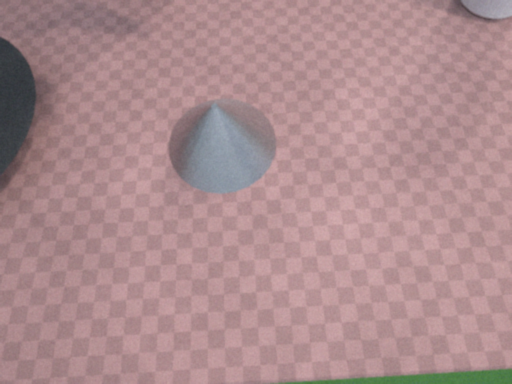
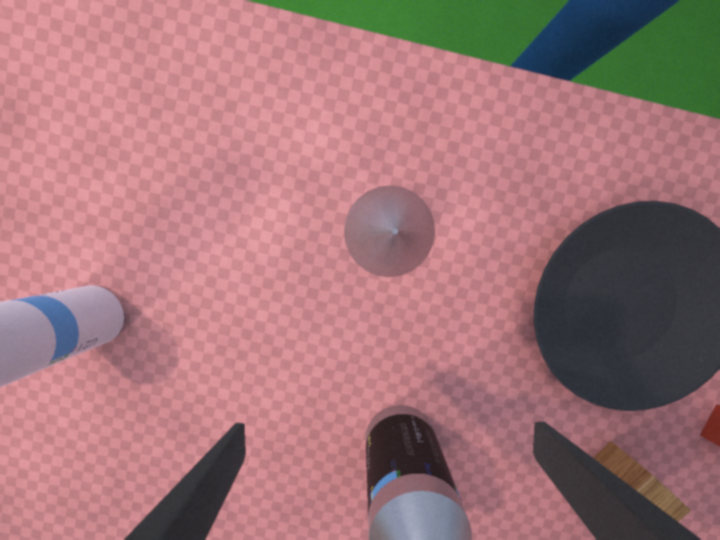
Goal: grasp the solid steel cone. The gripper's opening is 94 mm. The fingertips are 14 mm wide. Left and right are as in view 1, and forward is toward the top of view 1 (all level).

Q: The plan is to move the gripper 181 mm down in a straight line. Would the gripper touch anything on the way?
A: No.
